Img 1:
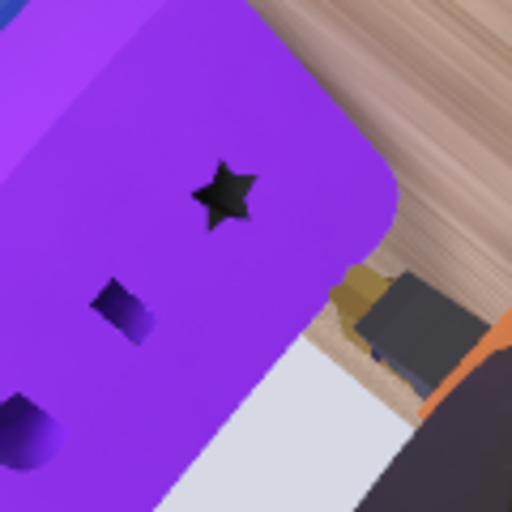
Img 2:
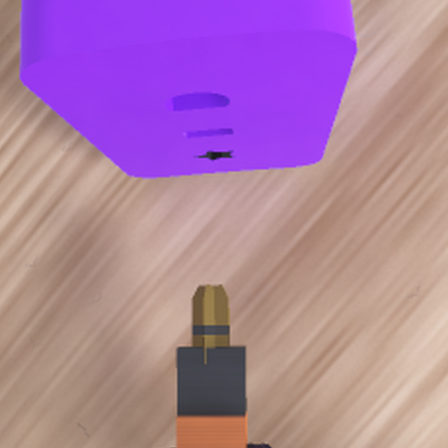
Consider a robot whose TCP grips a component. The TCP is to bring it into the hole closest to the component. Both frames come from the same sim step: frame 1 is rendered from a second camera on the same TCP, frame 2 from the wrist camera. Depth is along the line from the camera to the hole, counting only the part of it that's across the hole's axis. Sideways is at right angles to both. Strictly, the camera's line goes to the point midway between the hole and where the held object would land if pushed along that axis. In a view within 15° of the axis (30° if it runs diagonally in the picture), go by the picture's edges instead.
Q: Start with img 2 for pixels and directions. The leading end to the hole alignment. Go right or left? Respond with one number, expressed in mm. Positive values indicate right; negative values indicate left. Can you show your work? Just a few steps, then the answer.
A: Leading end at [211, 285], hole at [217, 155]
Gap along the axis ≈ 25.2 mm
Pushed straight in, it lands at [203, 155]
Its miss has a component of 13.4 px left
Scale that way ≈ 5.2 px/mm
Offset = 13.4 / 5.2 = 2.6 mm
Final answer: 2.6

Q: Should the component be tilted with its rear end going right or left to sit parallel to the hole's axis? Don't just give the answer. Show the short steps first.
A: Leading end at [211, 285]
30 mm back along its center line: [213, 443]
If it were straight, that would be at [221, 442]
The difference has a component of 8.3 px left
At about 5.22 px/mm, that's 8.3 / 5.22 = 1.6 mm
Its rear end leans asin(1.6 / 30) = 3° that way, so its leading end points right
Final answer: right

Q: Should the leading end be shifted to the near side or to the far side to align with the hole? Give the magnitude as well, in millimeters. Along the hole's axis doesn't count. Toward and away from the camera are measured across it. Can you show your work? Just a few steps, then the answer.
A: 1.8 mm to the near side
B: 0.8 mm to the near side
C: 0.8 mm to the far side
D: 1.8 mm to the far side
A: Img 2: leading end at [211, 285], hole at [217, 155]
Img 1: leading end at [349, 290], hole at [225, 196]
Let g be the gap along the axis, d the offset away from img 2's camera, and s the offset to the right in img 2
s ≈ -2.6 mm
In img 2 it looks 24.3 mm out along the axis: 0.97 g + 0.24 d = 24.3
In img 1 it looks 1.5 mm across the axis (down is positive): -0.96 d - 0.28 s = 1.5
Solving: g = 25.3 mm, d = -0.8 mm
Final answer: C
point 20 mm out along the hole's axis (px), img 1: [314, 250]
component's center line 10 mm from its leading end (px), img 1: [406, 331]
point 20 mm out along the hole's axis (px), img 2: [223, 257]
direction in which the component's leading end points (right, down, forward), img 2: [-0.01, -1.00, -0.02]
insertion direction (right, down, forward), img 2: [-0.06, -1.00, -0.05]
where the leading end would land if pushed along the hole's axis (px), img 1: [233, 217]
